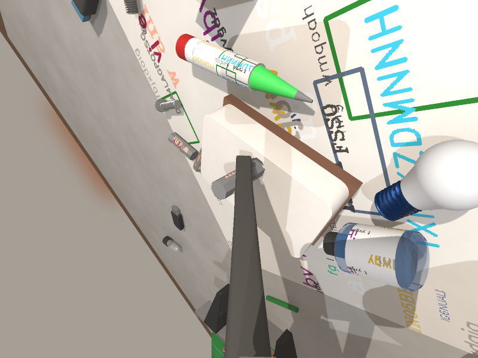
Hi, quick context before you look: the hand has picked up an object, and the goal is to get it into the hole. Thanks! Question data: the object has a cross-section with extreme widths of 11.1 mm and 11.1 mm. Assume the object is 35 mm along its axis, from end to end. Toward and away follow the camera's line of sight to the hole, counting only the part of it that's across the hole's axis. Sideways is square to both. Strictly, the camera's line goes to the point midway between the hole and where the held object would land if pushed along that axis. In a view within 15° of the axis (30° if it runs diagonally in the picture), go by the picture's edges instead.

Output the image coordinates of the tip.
[256, 168]
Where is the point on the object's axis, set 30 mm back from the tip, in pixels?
[224, 186]
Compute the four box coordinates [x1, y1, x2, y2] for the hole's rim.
[250, 157, 264, 173]
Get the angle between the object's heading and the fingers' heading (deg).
43°
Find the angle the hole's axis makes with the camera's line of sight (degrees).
53°
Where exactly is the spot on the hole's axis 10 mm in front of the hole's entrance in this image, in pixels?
[247, 173]
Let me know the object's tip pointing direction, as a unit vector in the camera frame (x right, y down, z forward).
[0.65, -0.37, 0.66]
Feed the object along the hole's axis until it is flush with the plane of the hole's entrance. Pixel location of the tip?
[257, 167]
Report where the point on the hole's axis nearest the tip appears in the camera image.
[256, 166]
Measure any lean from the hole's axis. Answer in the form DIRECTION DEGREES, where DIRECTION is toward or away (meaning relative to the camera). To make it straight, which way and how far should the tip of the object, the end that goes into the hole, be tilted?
toward 9
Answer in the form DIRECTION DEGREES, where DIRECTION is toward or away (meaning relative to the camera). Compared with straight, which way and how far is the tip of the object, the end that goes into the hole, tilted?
away 9
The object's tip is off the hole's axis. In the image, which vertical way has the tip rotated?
Down
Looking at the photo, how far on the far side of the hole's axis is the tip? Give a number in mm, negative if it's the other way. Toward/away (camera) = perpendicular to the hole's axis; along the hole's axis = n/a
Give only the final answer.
1.3
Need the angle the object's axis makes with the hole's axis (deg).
10°
